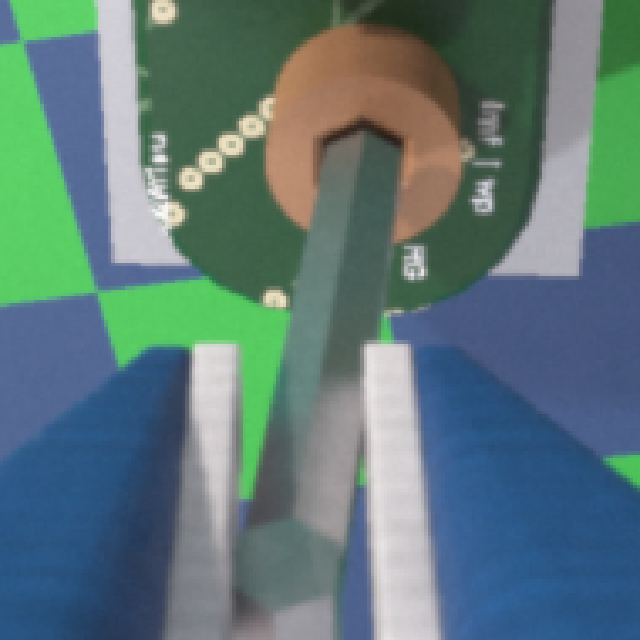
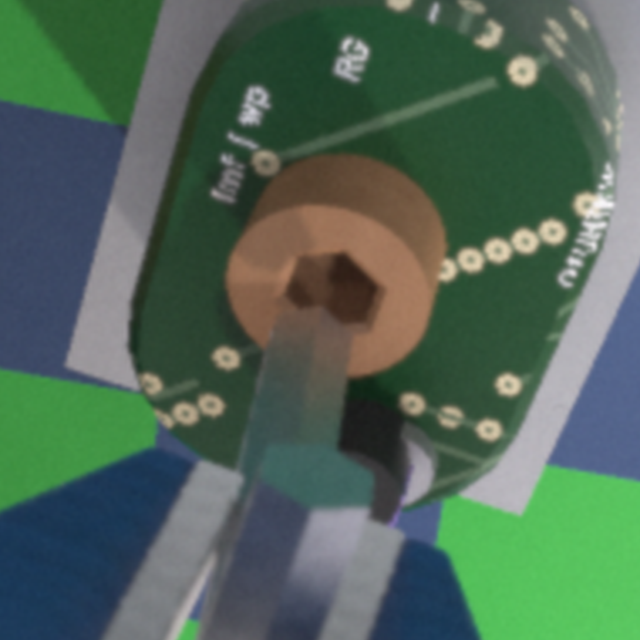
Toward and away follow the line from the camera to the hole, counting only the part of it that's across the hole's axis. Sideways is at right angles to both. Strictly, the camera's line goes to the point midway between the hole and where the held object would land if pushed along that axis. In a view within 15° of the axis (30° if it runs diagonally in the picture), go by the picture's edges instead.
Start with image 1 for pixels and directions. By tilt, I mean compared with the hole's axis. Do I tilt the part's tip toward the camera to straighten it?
No.

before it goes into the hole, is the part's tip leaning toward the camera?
yes

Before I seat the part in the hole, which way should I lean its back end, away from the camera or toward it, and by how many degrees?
Toward the camera, by 6 degrees.

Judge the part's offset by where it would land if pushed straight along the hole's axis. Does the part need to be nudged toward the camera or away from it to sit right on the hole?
Away from it

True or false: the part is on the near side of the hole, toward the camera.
True

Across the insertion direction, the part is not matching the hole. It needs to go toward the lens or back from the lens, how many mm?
Back from the lens, 2 mm.

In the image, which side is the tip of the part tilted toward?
Right

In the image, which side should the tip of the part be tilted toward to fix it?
Left
